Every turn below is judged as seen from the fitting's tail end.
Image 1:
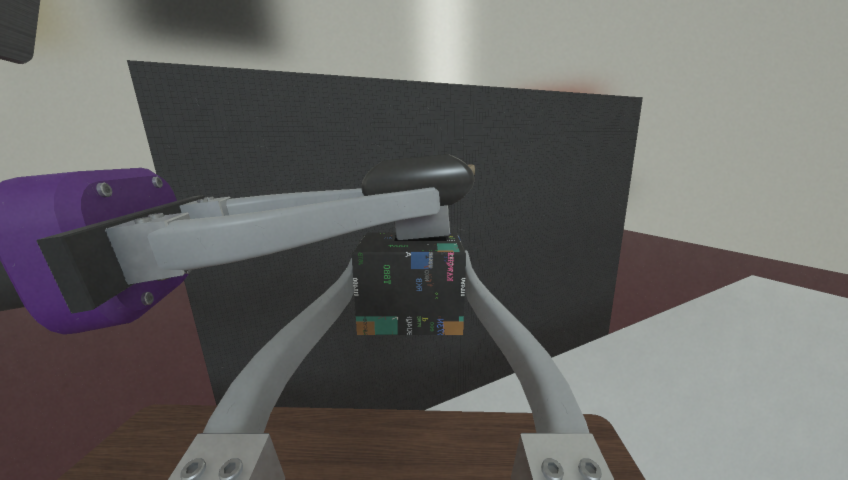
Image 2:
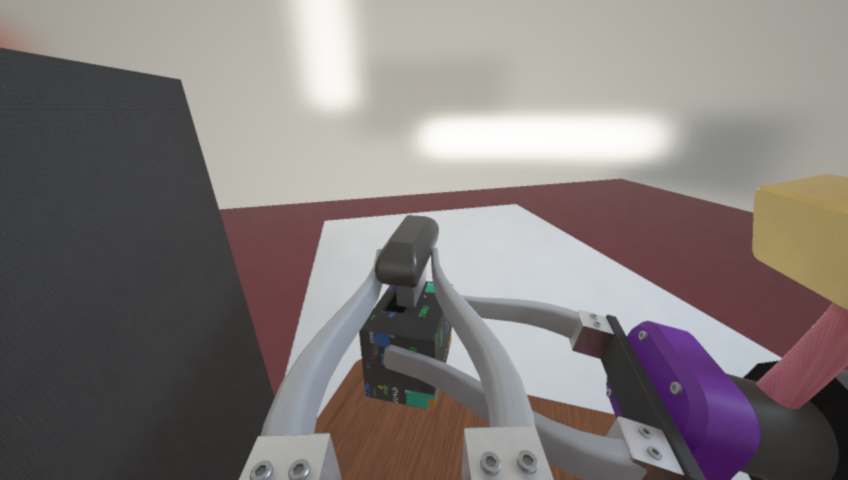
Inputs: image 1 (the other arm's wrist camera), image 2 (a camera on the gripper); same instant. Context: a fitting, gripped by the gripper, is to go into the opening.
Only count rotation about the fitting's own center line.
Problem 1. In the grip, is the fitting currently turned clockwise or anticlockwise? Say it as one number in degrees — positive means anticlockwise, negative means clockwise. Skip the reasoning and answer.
-15
